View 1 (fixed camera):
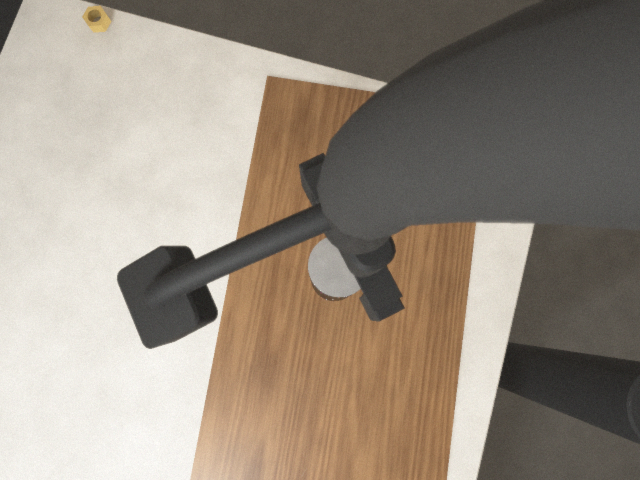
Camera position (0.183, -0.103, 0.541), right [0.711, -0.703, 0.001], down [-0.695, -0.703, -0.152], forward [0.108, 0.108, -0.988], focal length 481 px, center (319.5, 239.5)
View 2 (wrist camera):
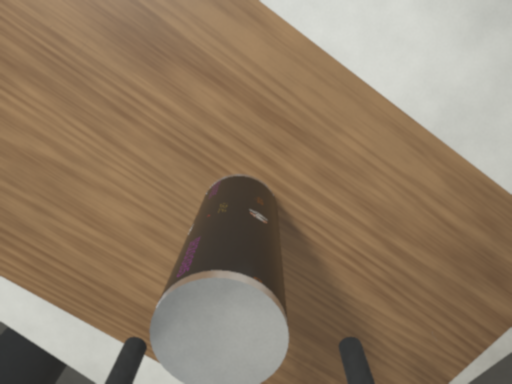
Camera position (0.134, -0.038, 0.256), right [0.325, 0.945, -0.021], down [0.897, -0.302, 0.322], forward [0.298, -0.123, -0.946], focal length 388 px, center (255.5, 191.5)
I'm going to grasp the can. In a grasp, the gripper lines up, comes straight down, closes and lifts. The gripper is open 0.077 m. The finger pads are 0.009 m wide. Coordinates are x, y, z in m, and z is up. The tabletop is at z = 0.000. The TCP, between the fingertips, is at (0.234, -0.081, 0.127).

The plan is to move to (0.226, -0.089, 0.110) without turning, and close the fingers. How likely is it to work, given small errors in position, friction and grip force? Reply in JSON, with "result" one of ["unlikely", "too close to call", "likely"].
{"result": "likely"}

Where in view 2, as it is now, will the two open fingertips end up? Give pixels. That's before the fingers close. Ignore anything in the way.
(134, 308) and (308, 308)

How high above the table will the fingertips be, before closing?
0.110 m
